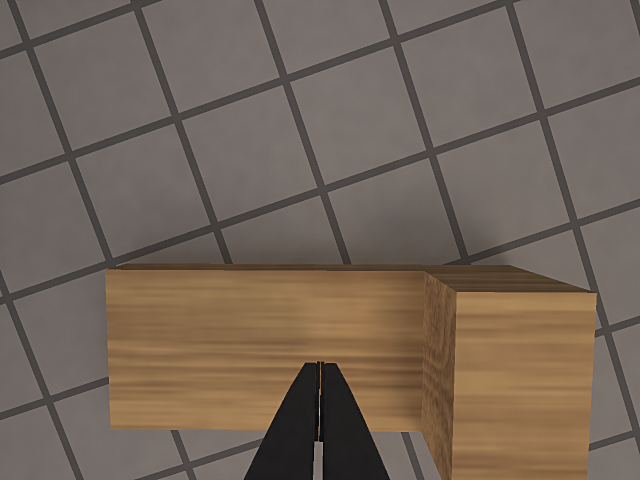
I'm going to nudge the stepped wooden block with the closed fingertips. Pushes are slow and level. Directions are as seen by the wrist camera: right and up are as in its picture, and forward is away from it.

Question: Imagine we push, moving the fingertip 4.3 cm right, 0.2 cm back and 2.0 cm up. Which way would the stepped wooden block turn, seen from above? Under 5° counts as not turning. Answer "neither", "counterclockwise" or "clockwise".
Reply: neither
